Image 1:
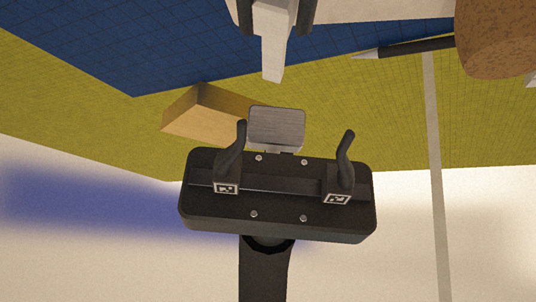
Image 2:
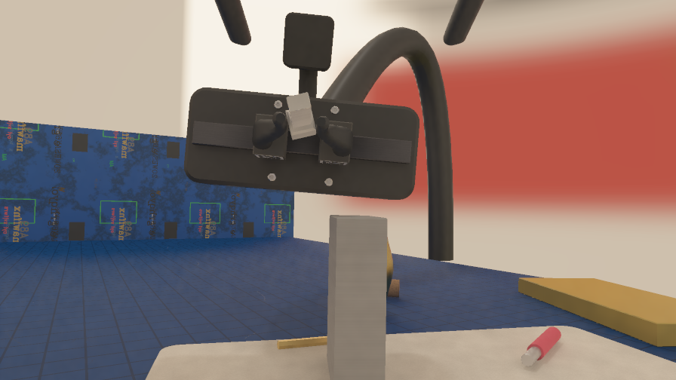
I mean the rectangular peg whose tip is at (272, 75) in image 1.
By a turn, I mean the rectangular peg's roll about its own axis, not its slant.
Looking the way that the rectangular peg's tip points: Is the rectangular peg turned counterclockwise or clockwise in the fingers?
Clockwise
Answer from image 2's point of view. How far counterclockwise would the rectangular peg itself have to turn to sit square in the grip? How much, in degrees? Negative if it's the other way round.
-18
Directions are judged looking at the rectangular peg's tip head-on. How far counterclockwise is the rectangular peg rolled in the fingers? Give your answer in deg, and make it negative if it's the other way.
18
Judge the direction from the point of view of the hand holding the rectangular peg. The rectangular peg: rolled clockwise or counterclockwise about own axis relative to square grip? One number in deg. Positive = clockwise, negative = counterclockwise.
18
